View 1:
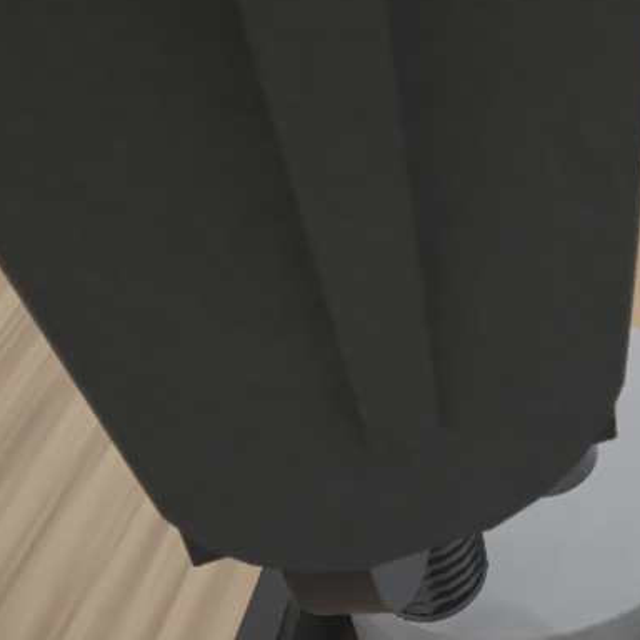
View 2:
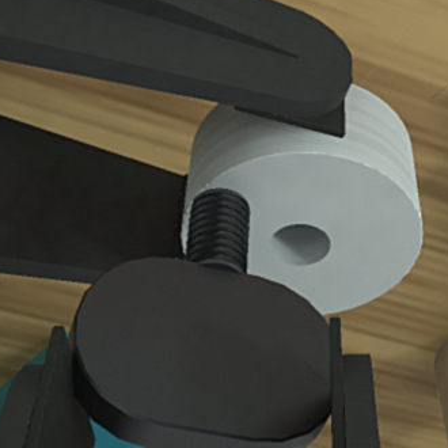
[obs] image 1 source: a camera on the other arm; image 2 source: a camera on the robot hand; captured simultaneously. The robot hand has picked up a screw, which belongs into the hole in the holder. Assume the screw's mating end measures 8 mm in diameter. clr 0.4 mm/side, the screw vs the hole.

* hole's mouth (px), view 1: (545, 454)
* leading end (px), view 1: (433, 576)
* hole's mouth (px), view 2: (299, 245)
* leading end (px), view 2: (220, 207)
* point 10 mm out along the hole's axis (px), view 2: (300, 303)
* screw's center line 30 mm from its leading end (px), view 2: (203, 413)
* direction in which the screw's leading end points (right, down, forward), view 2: [-0.03, -0.60, 0.80]
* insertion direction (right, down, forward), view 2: [-0.03, -0.60, 0.80]
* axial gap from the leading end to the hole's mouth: 2.8 mm
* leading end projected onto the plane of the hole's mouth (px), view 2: (221, 192)
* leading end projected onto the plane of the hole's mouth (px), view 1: (438, 599)
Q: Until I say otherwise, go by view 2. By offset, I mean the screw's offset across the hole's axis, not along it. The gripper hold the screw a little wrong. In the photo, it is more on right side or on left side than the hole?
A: Left side
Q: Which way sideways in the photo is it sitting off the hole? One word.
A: left
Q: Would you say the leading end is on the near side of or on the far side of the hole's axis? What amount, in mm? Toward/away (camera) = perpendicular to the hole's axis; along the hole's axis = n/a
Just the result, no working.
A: near side, 10.1 mm
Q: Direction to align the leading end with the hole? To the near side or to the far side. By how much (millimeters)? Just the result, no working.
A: far side, 10.1 mm
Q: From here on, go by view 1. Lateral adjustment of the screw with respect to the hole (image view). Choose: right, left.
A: Right
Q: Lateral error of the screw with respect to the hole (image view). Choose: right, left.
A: Left
